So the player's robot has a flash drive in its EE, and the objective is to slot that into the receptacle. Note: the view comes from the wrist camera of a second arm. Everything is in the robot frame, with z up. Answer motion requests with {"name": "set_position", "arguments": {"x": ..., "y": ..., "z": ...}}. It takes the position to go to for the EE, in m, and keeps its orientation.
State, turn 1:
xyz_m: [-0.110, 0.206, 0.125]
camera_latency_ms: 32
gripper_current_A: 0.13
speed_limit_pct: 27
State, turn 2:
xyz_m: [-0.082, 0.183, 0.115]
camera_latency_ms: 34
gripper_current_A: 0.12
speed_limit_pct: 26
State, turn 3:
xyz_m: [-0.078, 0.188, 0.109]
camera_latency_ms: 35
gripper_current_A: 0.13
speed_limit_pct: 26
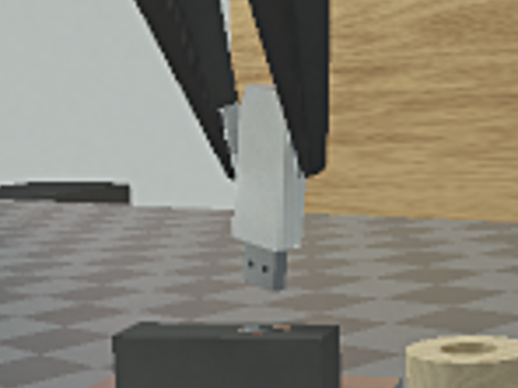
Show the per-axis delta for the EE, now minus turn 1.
[0.032, -0.018, -0.016]
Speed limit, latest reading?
26%
